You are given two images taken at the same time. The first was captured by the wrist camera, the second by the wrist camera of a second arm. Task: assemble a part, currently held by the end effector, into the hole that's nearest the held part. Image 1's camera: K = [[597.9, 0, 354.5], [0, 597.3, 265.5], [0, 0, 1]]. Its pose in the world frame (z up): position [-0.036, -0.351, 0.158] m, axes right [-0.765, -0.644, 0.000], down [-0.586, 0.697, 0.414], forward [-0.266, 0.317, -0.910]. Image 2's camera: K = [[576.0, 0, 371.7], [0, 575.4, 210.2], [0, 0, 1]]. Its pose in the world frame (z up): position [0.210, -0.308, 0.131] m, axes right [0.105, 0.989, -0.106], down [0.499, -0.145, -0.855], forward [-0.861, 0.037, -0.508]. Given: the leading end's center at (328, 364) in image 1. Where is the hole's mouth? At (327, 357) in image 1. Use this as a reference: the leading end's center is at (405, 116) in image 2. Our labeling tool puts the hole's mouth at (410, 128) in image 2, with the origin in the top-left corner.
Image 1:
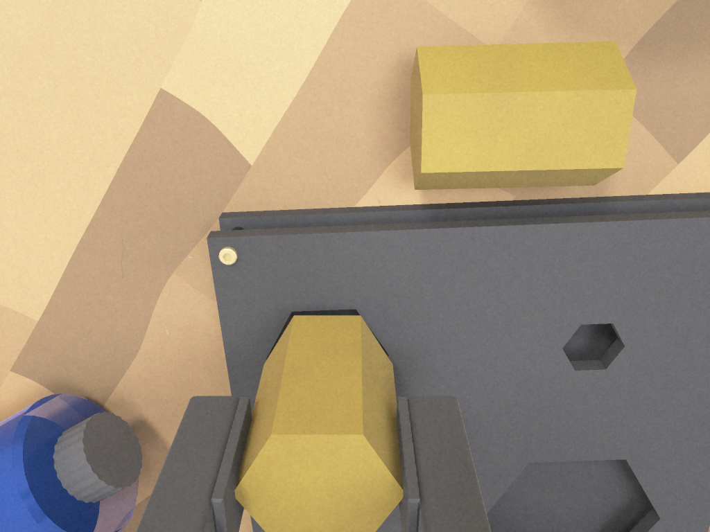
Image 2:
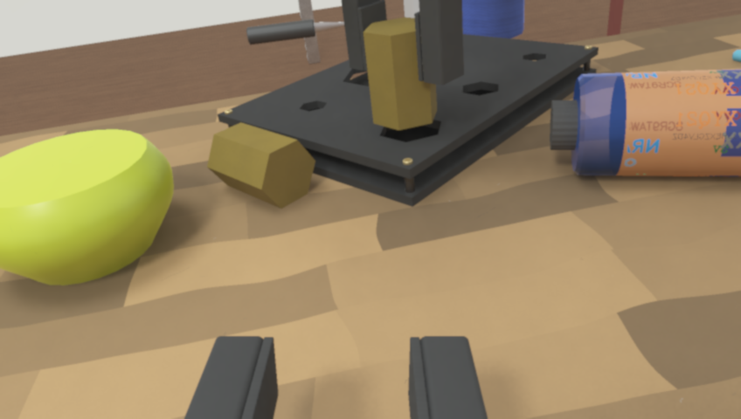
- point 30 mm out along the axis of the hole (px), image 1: (322, 420)
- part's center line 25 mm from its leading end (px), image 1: (324, 419)
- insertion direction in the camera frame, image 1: [0.00, -0.41, 0.91]
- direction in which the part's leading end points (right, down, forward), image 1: [0.00, -0.41, 0.91]
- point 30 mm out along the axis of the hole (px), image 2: (406, 77)
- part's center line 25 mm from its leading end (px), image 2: (402, 73)
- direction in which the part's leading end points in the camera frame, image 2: [0.11, 0.85, 0.51]
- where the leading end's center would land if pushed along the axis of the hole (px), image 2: (406, 129)
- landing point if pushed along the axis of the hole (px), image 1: (329, 349)
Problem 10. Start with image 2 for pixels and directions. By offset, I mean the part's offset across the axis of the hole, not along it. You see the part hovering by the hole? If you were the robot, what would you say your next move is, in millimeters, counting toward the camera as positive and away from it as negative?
-2 mm
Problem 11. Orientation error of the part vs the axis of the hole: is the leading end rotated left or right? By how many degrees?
0°
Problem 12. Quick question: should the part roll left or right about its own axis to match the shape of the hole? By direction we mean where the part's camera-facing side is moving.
right
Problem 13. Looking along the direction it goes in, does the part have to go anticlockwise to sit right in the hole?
Yes
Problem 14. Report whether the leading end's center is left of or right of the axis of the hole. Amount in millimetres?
2 mm left
